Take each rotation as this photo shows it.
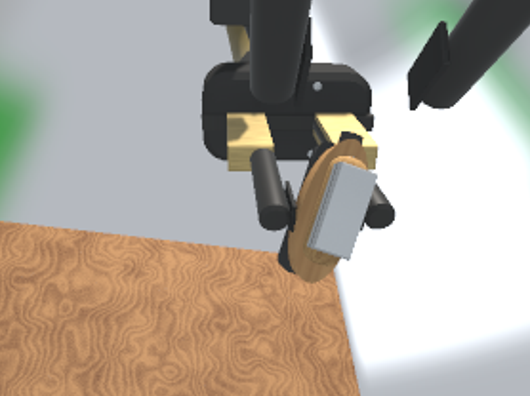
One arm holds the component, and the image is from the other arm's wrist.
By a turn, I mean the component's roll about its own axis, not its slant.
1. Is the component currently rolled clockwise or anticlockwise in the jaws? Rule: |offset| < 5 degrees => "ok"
Clockwise
